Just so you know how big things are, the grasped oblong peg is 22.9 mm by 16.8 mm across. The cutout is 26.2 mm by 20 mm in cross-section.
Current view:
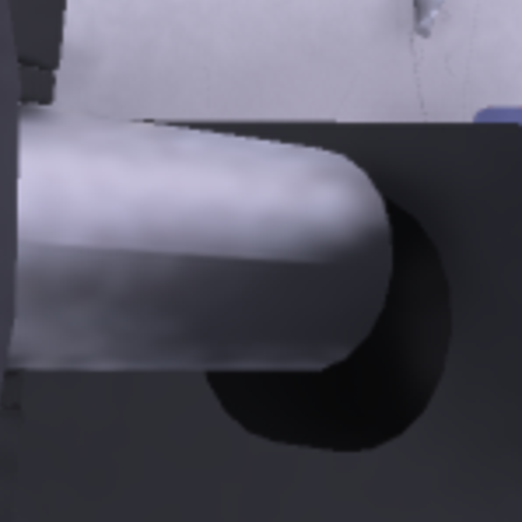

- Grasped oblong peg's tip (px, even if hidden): (285, 256)
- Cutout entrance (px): (317, 318)
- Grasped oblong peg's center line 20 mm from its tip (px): (89, 240)
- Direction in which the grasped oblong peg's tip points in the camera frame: [0.59, 0.07, 0.80]
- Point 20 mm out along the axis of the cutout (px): (127, 310)
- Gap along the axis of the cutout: 3 mm
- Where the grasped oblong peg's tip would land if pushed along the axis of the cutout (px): (311, 258)
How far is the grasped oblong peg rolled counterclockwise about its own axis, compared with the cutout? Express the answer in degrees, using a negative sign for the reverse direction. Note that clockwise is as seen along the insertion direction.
-2
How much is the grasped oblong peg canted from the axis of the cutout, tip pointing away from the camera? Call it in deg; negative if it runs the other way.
0
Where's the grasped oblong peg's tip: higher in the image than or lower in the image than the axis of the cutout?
Higher
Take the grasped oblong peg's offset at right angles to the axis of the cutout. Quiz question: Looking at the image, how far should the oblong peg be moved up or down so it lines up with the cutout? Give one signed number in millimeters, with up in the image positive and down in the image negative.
-5 mm
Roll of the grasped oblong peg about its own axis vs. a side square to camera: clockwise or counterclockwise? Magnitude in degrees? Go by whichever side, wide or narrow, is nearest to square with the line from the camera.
Clockwise, 2°
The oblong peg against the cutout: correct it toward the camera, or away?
toward the camera
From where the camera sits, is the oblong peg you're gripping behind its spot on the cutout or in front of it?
Behind
